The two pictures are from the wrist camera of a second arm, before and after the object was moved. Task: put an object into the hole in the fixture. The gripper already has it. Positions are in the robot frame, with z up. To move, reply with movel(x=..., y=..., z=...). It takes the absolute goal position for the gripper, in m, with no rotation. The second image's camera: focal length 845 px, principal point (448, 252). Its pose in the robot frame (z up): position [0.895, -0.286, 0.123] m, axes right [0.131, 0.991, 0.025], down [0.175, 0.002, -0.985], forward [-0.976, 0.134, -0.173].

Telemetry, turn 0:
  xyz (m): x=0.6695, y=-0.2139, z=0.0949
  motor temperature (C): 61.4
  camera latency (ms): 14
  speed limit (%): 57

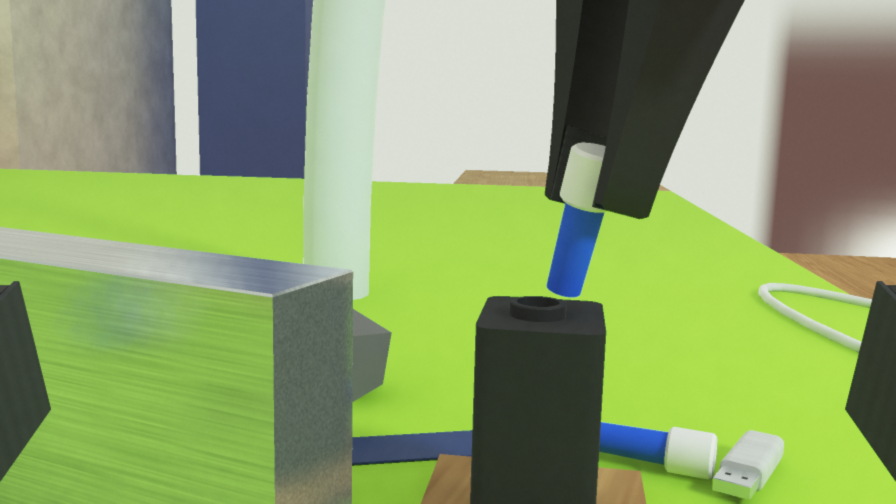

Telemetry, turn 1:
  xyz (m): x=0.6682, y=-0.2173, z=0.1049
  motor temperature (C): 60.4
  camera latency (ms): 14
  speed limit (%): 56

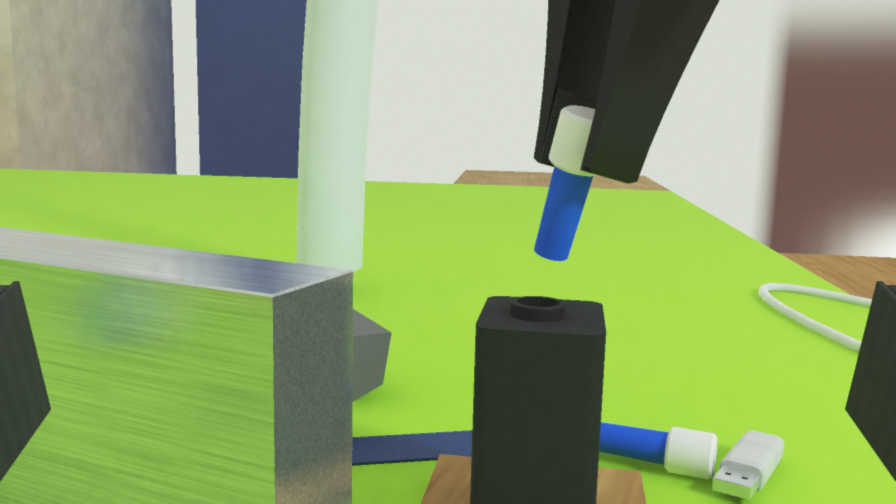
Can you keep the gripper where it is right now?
movel(x=0.6682, y=-0.2173, z=0.1049)
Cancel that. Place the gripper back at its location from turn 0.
movel(x=0.6695, y=-0.2139, z=0.0949)
